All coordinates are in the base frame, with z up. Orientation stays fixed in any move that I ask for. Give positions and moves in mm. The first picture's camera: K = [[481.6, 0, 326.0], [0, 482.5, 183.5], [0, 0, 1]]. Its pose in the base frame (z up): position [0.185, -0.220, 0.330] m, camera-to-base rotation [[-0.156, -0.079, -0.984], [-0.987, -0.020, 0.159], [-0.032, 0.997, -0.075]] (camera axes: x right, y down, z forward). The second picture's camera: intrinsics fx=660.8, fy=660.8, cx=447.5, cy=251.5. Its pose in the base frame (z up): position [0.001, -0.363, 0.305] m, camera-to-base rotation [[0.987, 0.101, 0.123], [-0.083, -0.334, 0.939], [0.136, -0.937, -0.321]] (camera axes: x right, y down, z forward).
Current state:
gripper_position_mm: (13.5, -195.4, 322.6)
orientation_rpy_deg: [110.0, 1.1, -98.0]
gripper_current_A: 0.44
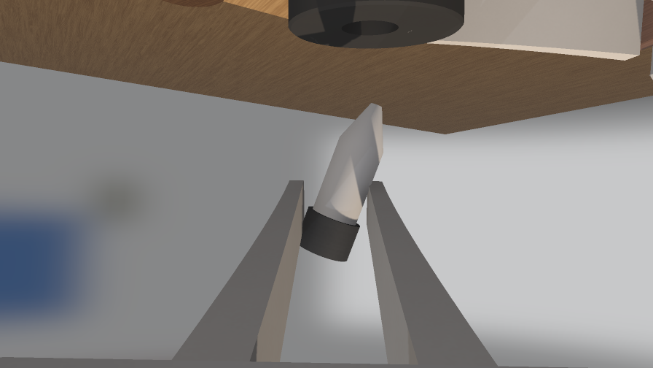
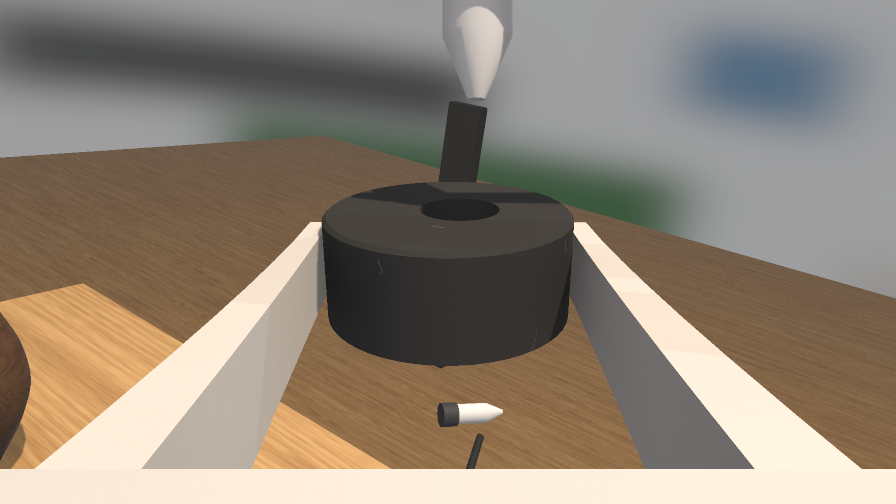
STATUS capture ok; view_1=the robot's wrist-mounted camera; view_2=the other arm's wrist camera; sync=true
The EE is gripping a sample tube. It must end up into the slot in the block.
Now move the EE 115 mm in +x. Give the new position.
(128.5, -195.4, 322.6)
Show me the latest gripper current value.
0.44 A
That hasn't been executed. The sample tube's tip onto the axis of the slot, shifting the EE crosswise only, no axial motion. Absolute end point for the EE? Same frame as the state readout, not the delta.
(10.0, -192.7, 322.1)
